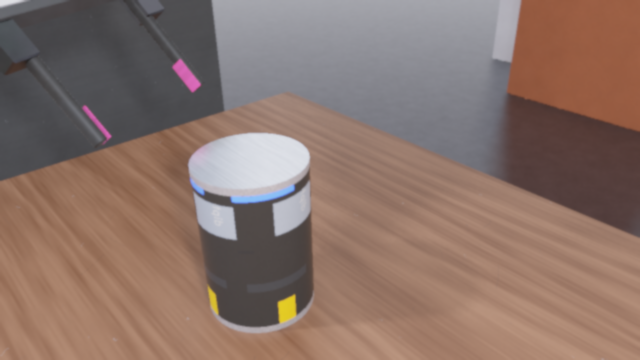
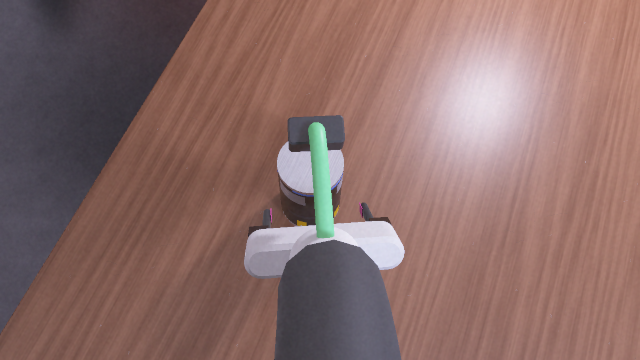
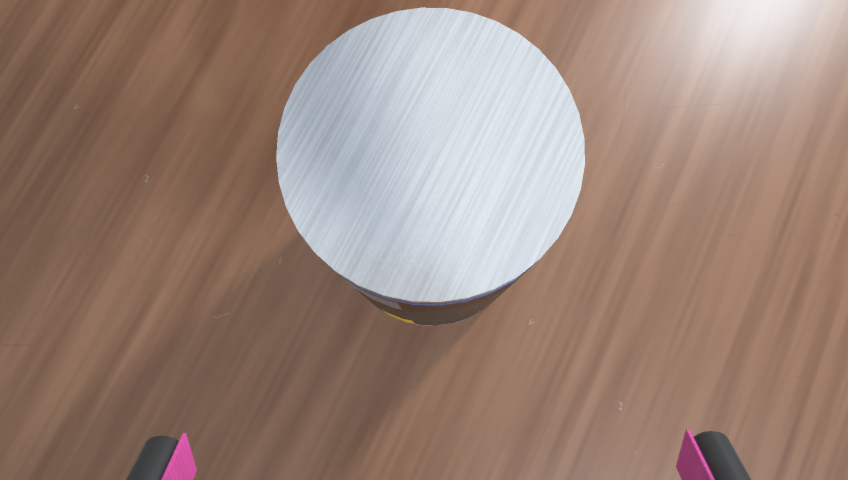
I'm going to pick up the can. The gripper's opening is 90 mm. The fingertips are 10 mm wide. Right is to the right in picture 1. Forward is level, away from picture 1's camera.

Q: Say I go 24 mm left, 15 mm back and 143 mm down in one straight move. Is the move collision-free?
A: No
